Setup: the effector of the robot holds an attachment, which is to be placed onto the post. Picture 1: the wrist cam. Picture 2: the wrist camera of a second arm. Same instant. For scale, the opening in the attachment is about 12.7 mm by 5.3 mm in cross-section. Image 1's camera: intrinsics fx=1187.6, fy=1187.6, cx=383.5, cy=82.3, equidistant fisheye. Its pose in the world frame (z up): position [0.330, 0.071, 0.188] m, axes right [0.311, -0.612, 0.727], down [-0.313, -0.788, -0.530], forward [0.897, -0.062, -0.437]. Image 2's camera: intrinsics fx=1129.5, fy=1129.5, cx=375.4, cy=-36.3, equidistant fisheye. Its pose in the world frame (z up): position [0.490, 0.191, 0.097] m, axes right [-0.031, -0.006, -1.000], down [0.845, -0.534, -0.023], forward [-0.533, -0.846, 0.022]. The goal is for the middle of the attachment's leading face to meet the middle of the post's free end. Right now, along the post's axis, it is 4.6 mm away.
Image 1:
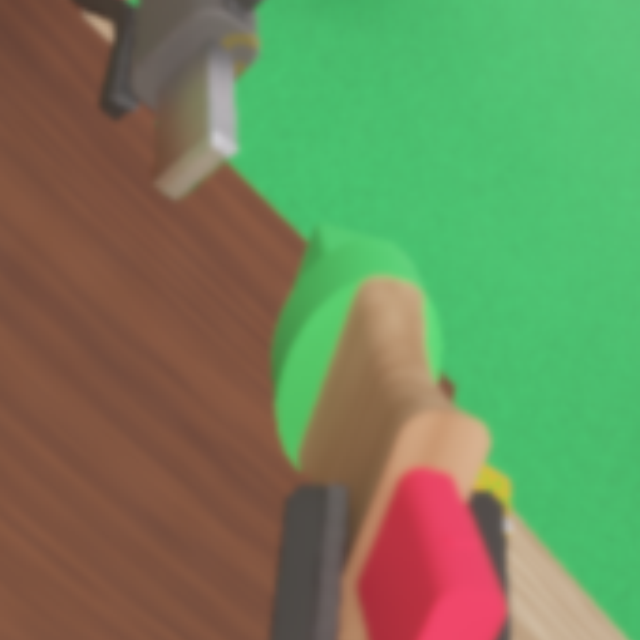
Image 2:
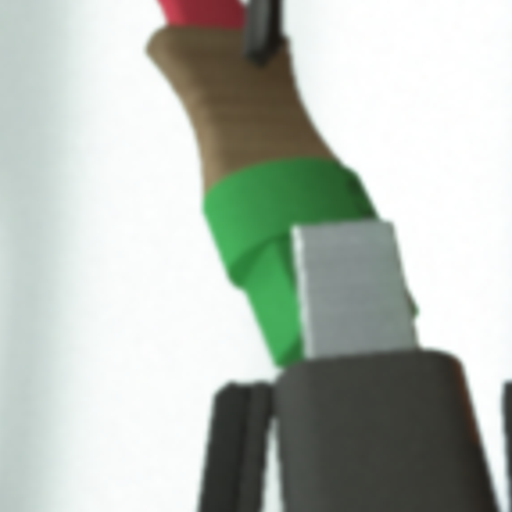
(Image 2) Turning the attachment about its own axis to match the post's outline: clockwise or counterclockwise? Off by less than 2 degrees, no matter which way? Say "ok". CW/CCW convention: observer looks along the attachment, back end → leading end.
clockwise

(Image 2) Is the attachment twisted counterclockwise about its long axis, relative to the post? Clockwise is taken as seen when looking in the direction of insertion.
yes

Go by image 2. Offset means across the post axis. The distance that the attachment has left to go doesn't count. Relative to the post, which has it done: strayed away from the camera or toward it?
away

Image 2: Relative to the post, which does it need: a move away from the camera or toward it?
toward

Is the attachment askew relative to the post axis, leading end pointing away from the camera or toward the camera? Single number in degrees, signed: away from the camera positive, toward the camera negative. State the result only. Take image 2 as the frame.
16

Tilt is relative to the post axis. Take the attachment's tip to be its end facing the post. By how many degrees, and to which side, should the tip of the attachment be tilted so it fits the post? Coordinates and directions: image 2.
14° to the left

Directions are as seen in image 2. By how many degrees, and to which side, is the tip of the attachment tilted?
14° to the right

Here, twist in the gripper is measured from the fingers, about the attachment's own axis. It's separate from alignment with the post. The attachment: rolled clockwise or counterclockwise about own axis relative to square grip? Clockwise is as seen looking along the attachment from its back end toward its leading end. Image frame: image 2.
clockwise
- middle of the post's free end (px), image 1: [194, 173]
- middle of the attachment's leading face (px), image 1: [334, 296]
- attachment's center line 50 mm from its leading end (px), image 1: [394, 502]
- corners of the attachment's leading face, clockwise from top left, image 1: [315, 220], [398, 243], [352, 369], [271, 348]
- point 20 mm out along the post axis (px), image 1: [195, 286]
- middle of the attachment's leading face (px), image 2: [349, 341]
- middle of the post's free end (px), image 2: [343, 230]
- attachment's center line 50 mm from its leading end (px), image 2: [230, 72]
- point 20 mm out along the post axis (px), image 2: [327, 125]
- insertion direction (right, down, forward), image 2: [0.13, 0.49, -0.86]
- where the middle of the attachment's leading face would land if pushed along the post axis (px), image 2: [353, 367]
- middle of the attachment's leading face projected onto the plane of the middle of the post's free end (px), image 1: [331, 273]
